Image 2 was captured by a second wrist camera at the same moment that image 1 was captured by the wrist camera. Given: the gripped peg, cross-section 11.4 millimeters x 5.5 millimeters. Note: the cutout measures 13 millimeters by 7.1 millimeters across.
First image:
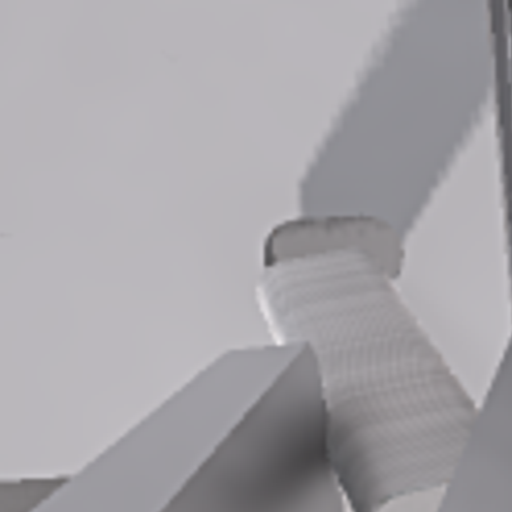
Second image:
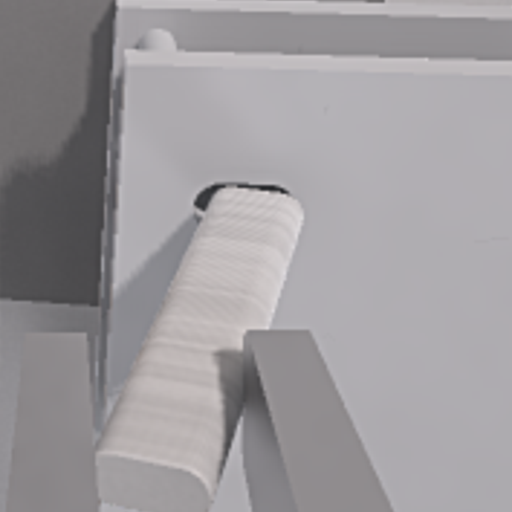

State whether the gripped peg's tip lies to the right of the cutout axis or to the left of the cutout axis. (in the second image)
right
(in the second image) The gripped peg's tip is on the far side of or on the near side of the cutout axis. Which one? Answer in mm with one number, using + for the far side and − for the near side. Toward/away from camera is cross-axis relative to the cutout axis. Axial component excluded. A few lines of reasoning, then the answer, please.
The second image: tip at (257, 209), cutout at (244, 209)
The first image: tip at (319, 283), cutout at (333, 255)
Let g be the gap along the axis, d the offset away from the second image's camera, and s the offset to the right in the second image
s ≈ 1.5 mm
In the second image it looks 0.4 mm out along the axis: 0.54 g + 0.84 d - 0.01 s = 0.4
In the first image it looks 0.6 mm across the axis (right is positive): -0.89 d - 0.46 s = 0.6
Solving: g = 3.0 mm, d = -1.4 mm
Answer: -1.4
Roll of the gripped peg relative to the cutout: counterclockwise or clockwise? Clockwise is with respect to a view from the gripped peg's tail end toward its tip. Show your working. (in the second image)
Across its tip, its midline runs from (211, 203) to (303, 216)
Matched to the cutout, that would run from (211, 201) to (303, 218)
So it's rolled about 3° counterclockwise
Answer: counterclockwise
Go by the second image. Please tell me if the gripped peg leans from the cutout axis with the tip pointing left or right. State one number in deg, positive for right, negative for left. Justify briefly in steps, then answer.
Tip at (257, 209)
50 mm back along its center line: (165, 442)
If it were straight, that would be at (340, 505)
The difference has a component of 152.6 px left
At about 11.06 px/mm, that's 152.6 / 11.06 = 13.8 mm
Its tail end leans asin(13.8 / 50) = 16° that way, so its tip points right
Answer: 16
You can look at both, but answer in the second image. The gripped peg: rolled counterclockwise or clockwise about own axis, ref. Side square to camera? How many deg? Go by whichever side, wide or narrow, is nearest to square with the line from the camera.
17° counterclockwise
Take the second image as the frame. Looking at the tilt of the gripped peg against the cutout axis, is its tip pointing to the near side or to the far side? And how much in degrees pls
10° to the far side
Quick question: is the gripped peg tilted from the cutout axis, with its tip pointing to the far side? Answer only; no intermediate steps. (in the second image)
yes
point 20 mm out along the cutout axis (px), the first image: (291, 306)
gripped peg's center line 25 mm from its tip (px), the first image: (367, 368)
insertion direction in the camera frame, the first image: [0.00, -0.27, 0.96]
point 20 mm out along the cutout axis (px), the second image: (269, 303)
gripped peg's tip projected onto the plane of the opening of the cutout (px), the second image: (253, 196)
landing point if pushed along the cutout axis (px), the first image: (325, 275)
